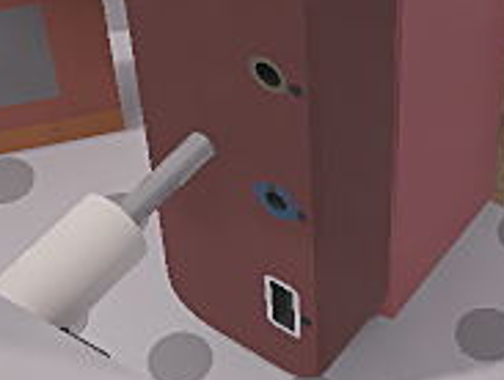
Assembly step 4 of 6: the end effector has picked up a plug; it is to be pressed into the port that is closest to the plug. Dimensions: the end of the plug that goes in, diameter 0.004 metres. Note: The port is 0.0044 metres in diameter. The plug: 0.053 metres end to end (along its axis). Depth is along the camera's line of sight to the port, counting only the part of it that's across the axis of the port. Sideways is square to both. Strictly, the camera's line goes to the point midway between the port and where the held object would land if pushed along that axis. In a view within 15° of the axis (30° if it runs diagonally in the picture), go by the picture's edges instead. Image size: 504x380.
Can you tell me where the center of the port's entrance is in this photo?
(268, 74)

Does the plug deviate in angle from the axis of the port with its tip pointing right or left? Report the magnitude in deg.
2 degrees right

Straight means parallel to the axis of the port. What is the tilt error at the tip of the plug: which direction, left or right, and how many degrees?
Right, 2°

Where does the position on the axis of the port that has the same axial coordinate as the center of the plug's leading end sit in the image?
(202, 140)

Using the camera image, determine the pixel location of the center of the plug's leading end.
(205, 141)

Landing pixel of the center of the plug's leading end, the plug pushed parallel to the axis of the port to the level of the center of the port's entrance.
(271, 75)

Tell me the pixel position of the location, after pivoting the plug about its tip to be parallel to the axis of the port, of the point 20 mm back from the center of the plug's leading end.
(110, 238)

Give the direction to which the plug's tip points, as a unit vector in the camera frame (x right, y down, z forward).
[0.58, -0.61, 0.53]

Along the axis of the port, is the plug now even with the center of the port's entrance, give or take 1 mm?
no

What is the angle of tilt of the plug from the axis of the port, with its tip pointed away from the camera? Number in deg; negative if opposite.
-2

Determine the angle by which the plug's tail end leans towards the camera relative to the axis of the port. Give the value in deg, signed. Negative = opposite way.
-2
